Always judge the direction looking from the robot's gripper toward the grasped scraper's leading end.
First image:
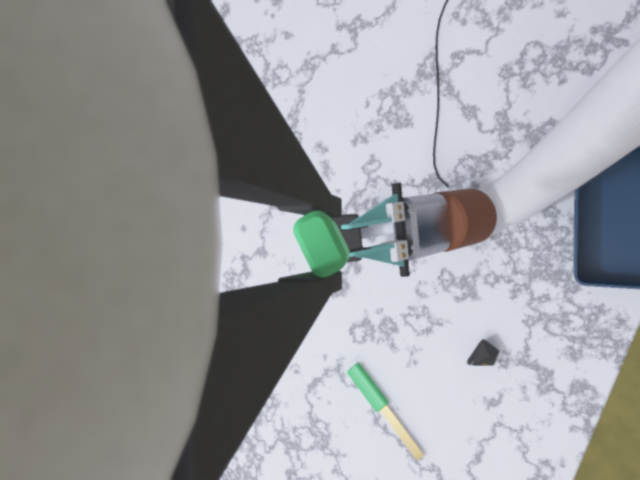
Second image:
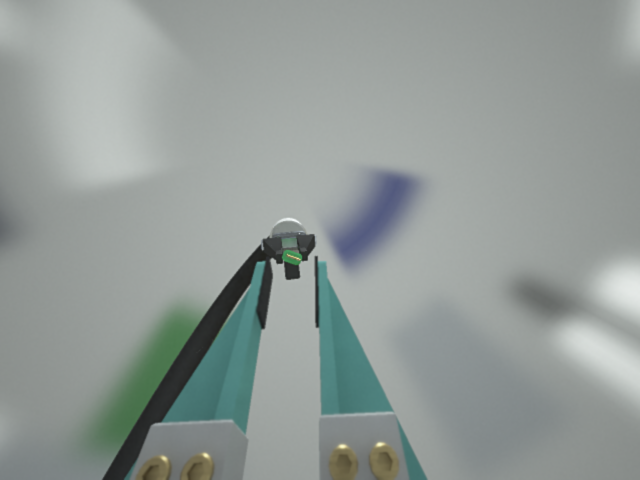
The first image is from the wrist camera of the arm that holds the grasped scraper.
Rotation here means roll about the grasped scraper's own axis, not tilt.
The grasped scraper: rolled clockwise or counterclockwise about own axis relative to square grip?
Counterclockwise
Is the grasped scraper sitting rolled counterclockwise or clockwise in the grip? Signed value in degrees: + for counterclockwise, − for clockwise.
25.9
